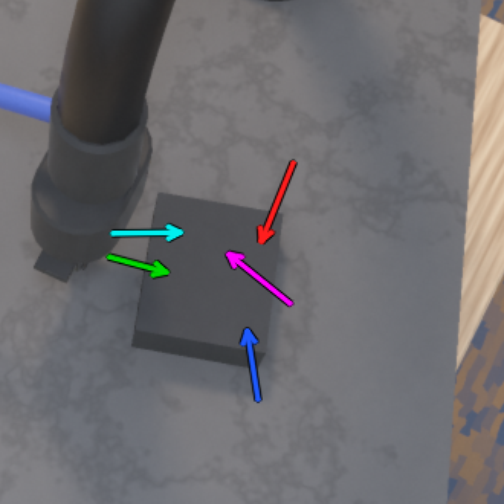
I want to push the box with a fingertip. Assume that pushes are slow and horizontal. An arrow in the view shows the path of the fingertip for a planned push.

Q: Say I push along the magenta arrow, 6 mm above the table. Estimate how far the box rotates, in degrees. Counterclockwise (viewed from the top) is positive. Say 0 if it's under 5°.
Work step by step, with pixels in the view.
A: The push goes from [290, 303] to [228, 254].
In the view, it goes mostly left.
The center of mass is at [207, 280]. Projected to the push's height, it's at [205, 285].
The push's line passes above the center of mass.
Pushing left, above the center of mass, turns it counterclockwise.
Answer: 18
